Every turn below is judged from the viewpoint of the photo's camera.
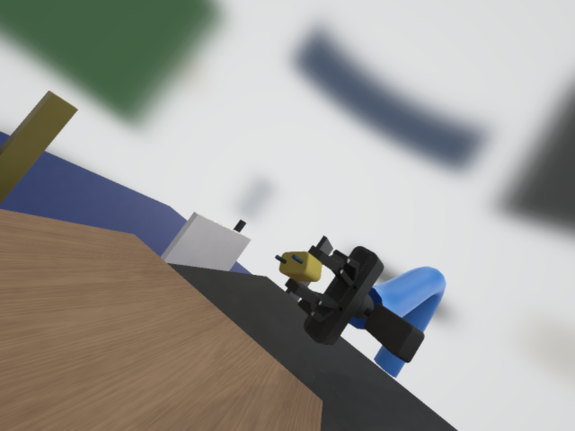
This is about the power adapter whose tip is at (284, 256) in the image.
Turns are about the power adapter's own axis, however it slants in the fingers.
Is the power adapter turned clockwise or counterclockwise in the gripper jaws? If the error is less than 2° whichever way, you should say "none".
Counterclockwise
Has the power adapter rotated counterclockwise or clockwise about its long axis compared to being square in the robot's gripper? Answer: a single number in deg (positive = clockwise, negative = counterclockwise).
-32
